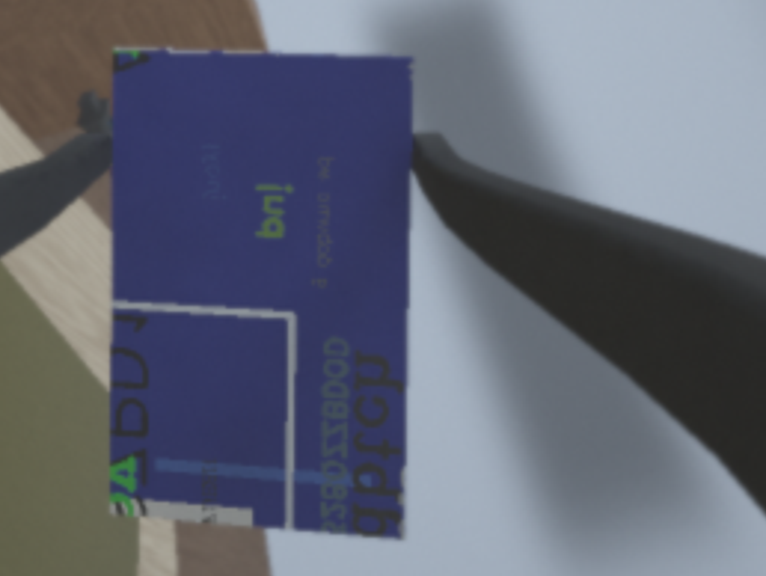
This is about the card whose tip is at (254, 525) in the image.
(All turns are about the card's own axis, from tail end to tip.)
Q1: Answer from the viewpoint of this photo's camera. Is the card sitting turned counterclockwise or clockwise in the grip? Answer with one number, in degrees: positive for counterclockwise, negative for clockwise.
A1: -6
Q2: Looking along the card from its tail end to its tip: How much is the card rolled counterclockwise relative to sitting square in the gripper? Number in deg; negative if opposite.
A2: -6
